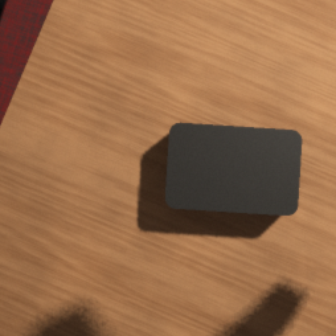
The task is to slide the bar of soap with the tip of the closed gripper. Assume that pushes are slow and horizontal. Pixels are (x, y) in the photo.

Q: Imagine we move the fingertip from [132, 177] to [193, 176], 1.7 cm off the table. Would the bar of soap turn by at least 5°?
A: No.
